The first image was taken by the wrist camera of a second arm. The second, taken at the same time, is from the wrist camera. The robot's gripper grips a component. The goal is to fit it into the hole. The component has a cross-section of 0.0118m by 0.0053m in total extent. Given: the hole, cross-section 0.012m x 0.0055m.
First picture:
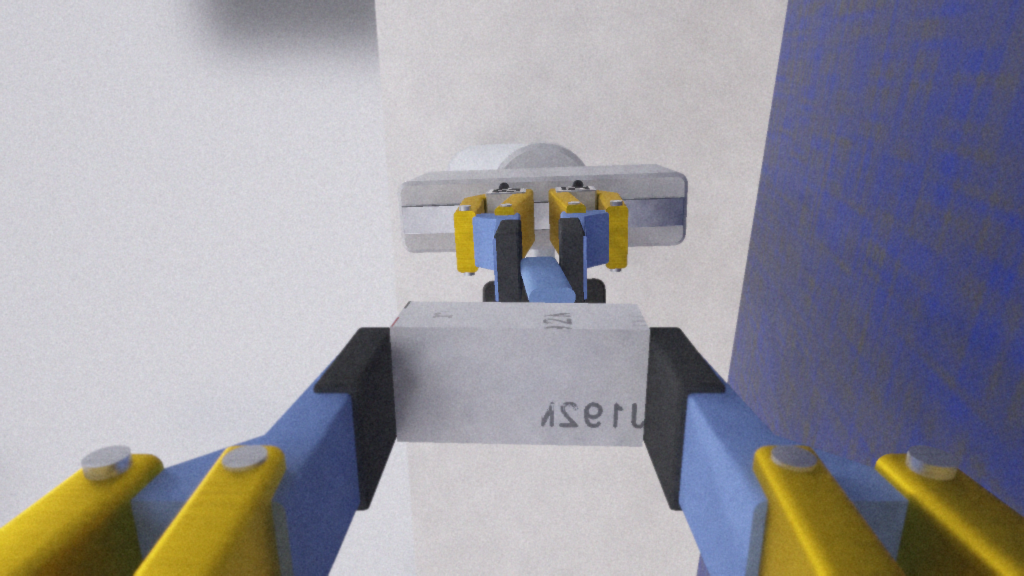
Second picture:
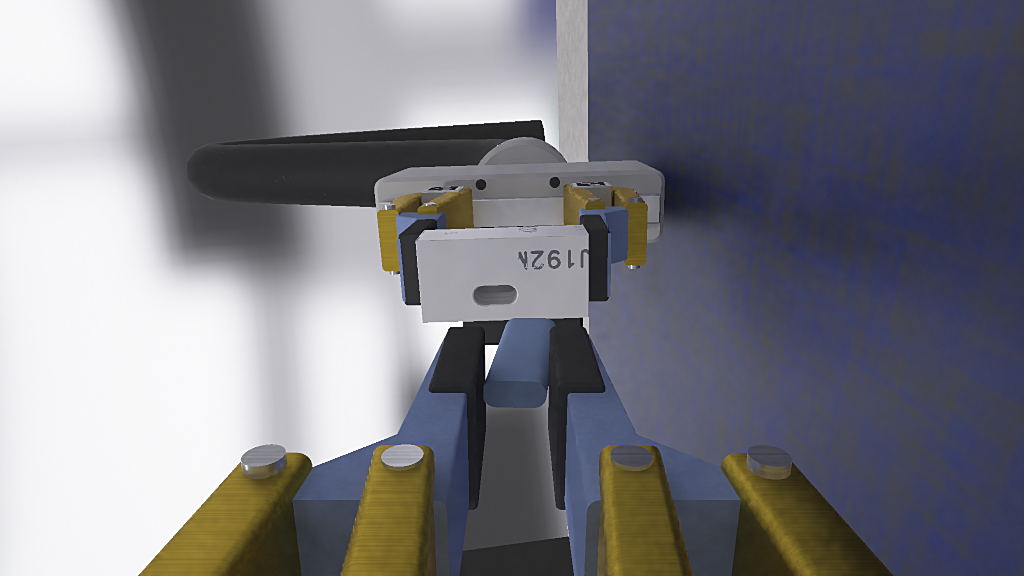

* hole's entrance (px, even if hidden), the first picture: (509,336)
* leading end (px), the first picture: (552,297)
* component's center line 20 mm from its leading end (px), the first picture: (543,276)
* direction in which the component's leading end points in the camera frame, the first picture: [0.07, 0.30, -0.95]
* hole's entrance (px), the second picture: (495,295)
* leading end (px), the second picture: (530,328)
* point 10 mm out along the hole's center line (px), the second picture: (494,306)
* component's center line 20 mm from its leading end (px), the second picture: (521,363)
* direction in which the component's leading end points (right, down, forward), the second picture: [0.11, -0.30, 0.95]
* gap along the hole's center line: 27.0 mm
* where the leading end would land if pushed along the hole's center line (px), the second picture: (528,295)
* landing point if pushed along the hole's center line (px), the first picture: (554,334)

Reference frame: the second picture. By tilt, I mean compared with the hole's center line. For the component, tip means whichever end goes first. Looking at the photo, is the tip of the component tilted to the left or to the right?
To the right.

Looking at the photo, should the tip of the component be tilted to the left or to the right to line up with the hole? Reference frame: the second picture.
To the left.

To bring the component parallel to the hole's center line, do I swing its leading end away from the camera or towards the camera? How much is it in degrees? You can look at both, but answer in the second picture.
1° away

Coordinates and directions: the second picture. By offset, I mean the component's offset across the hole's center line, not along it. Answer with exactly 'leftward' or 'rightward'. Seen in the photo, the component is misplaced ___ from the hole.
rightward

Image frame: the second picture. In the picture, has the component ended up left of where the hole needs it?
No

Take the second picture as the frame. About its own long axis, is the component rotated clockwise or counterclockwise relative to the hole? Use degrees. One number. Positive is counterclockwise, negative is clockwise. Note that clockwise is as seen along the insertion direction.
0

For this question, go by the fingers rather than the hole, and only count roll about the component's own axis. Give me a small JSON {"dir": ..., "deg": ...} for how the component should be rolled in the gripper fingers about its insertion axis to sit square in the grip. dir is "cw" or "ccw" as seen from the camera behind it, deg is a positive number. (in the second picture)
{"dir": "cw", "deg": 2}

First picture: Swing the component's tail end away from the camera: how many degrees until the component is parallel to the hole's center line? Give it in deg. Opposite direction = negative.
+1
